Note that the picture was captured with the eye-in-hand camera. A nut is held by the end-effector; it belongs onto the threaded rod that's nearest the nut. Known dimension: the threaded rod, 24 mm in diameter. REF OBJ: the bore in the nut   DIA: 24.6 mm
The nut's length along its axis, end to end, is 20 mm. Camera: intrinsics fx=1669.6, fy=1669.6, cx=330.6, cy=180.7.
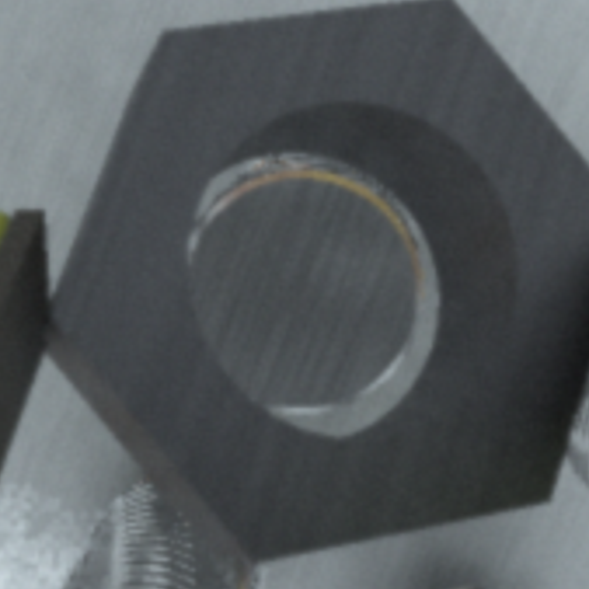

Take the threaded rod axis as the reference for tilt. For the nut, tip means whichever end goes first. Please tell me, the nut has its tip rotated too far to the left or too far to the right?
Too far to the left.

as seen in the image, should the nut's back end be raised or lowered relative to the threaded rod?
it should be lowered.

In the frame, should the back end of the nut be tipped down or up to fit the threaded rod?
down

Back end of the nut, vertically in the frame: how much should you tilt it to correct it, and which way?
13°, down

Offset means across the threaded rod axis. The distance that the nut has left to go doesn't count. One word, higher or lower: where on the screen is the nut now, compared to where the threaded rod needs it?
higher

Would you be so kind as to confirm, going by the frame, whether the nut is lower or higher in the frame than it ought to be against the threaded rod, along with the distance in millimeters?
Higher, 1.7 mm

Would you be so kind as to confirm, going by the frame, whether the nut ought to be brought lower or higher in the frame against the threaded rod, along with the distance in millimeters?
Lower, 1.7 mm
